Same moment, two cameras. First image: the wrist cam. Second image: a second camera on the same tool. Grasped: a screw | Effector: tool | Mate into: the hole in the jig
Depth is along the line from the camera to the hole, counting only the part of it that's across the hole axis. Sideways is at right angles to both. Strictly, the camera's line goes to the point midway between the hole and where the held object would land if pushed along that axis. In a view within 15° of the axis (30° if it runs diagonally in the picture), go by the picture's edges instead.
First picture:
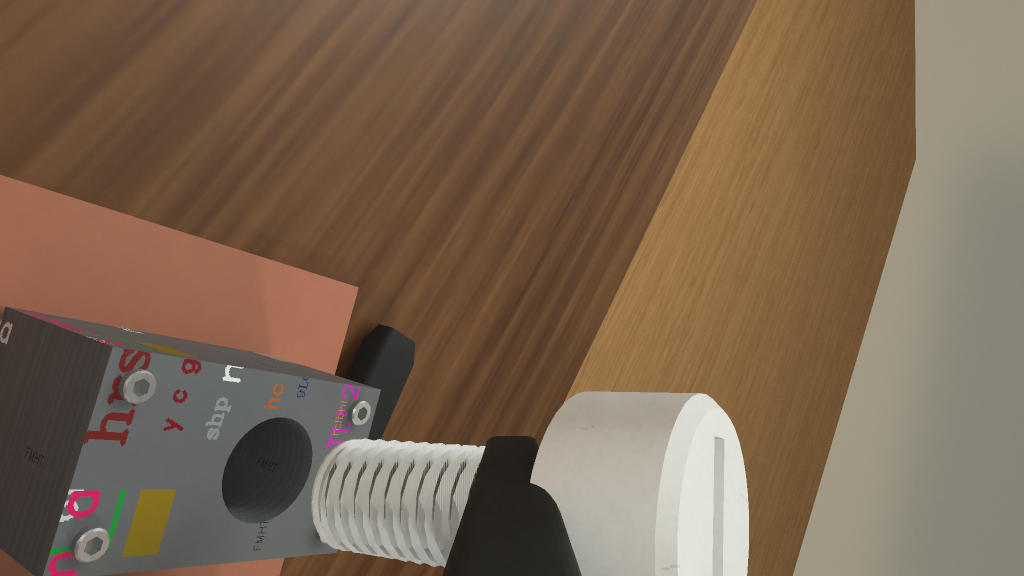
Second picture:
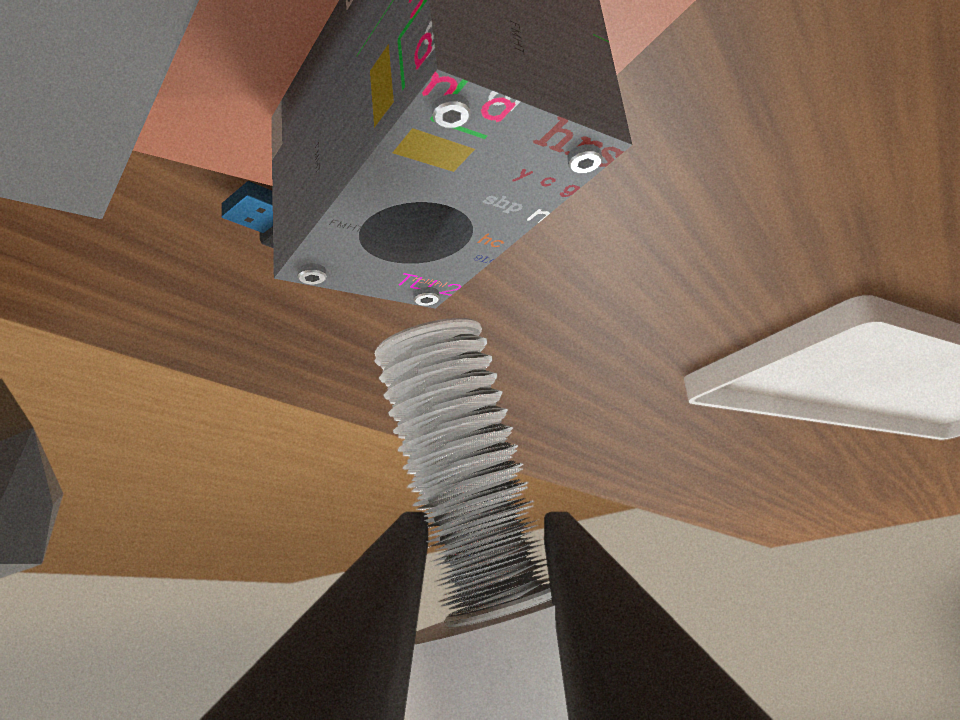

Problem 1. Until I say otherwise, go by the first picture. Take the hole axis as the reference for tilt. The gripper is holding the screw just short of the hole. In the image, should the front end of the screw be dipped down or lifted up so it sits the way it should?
up

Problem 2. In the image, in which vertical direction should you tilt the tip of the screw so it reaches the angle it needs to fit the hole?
Up

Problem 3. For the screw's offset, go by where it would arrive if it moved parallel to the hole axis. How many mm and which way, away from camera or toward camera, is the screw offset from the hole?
1.4 mm away from the camera.

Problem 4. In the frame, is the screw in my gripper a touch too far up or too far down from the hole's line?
up
